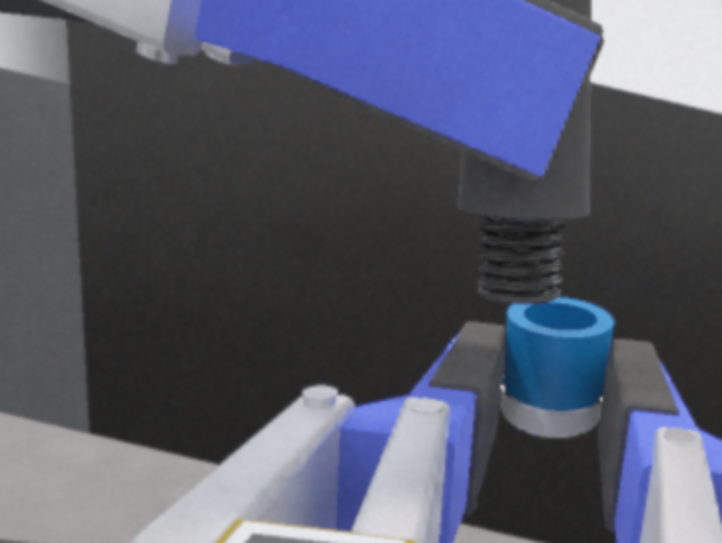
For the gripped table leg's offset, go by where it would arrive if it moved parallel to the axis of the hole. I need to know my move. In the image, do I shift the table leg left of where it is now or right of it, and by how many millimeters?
Right of it, 9 mm
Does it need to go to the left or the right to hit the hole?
right
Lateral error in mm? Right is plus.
-9 mm
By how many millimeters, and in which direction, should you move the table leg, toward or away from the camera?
17 mm away from the camera
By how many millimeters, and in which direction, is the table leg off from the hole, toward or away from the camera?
17 mm toward the camera
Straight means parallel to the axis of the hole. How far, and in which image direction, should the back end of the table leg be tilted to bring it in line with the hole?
2° to the right
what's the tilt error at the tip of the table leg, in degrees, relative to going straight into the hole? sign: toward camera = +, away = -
+5°
